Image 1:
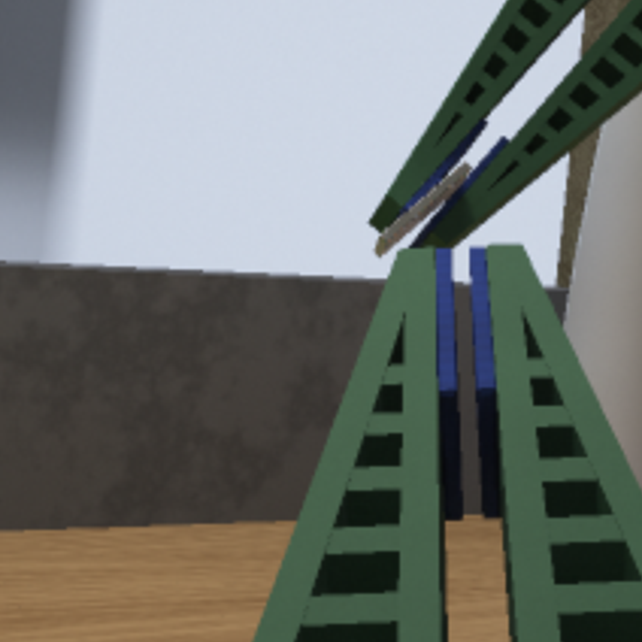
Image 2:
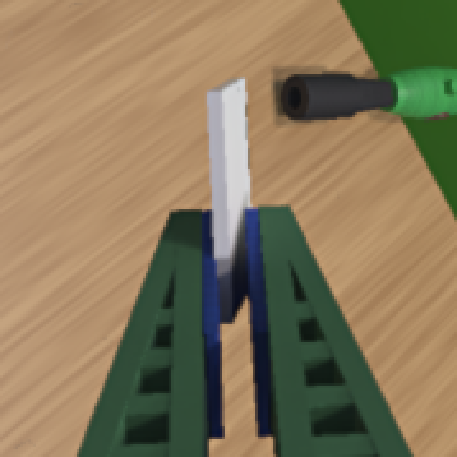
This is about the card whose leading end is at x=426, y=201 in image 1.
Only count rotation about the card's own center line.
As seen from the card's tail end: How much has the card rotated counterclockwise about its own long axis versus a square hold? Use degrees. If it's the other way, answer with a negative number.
8
